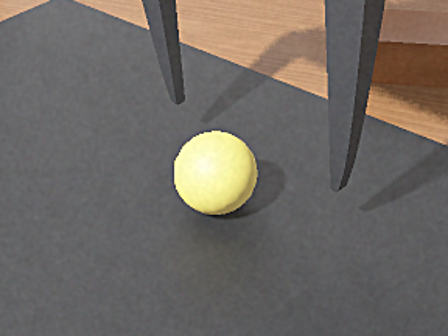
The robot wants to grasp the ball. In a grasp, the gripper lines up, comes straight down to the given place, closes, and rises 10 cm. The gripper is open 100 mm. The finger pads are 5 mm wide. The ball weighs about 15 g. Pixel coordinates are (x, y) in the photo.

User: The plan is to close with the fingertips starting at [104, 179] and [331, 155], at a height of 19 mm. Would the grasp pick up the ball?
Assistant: Yes.
